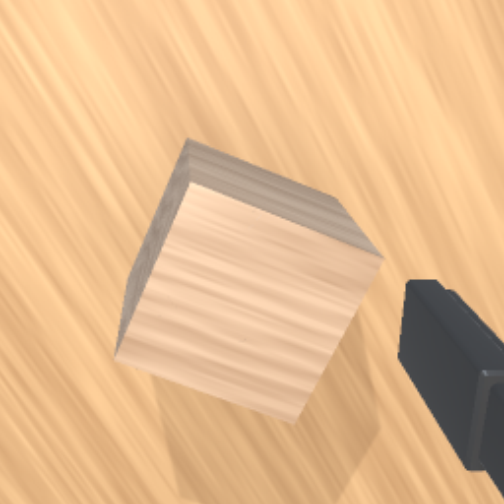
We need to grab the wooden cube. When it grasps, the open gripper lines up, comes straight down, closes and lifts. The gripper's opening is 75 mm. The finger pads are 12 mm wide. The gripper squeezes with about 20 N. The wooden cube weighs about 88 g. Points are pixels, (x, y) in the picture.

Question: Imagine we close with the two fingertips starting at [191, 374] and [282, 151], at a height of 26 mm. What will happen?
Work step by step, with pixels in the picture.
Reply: Way in: clear.
The fingers overlap it by 27 mm from their tips.
Width at the pads: 53 mm
Once gripped, the pads press on it head-on.
Weight: about 88 g
Center of mass: [236, 270], 1 mm horizontally from the middle of where it's gripped
The pads can hold that.
Answer: It's held firmly, and lifts cleanly.
